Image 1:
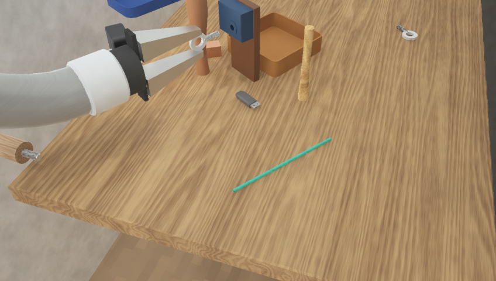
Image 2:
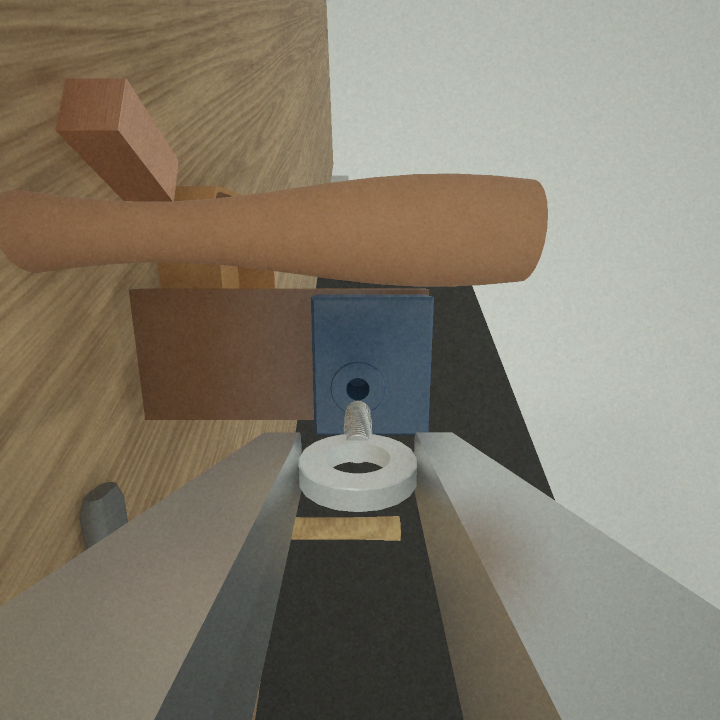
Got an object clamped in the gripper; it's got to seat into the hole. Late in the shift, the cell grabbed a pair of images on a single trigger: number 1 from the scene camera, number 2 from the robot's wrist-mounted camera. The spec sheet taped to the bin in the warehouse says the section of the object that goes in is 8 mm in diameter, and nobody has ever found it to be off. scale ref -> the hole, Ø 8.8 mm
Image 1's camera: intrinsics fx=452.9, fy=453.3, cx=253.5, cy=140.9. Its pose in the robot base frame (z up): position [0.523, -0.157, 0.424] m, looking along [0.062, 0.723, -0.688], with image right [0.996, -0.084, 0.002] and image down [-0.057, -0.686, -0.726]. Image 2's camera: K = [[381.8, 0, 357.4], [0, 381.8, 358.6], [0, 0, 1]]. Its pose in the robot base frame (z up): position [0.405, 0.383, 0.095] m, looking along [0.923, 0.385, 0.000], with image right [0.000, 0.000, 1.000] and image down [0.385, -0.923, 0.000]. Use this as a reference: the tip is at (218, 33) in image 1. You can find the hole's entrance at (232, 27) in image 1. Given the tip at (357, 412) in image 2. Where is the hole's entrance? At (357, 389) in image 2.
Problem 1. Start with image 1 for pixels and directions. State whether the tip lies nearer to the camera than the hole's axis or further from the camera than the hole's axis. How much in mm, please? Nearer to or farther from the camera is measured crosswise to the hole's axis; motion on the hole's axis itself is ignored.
0.0 mm
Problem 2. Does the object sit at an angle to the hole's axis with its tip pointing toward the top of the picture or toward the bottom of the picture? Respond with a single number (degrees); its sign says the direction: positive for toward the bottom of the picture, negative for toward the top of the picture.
0
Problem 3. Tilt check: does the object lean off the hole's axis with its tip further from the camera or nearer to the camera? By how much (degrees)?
0 degrees
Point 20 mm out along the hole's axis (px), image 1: (220, 32)
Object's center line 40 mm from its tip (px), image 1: (194, 42)
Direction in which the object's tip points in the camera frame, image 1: [0.77, -0.44, 0.47]
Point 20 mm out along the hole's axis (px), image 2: (357, 407)
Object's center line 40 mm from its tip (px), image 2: (357, 478)
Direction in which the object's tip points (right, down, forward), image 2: [0.00, -0.22, 0.98]
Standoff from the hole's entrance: 24.4 mm
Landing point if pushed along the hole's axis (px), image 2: (357, 389)
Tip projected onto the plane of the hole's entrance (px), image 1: (232, 27)
